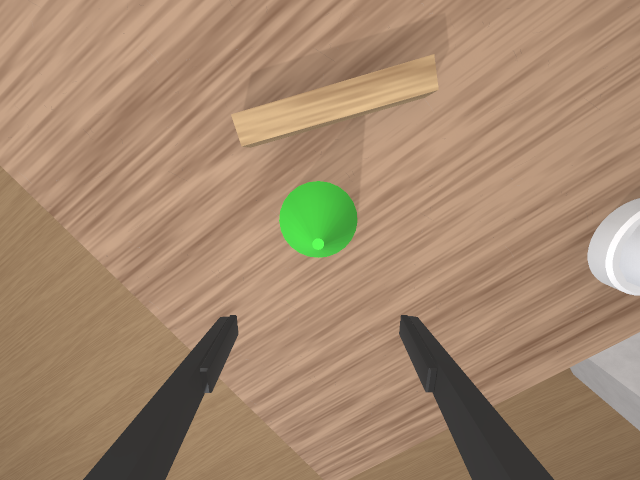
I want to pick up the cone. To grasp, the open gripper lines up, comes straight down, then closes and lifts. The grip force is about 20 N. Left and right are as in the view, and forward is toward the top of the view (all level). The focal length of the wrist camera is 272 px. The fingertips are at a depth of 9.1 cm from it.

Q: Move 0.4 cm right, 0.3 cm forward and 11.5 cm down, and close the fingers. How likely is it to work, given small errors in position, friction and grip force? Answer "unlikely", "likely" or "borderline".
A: borderline

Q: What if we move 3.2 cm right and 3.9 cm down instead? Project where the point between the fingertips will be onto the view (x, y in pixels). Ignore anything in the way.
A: [386, 276]

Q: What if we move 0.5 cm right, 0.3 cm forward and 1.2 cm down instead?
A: [331, 299]

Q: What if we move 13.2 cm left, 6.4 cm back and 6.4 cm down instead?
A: [108, 354]

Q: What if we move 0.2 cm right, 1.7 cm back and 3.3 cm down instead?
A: [323, 315]
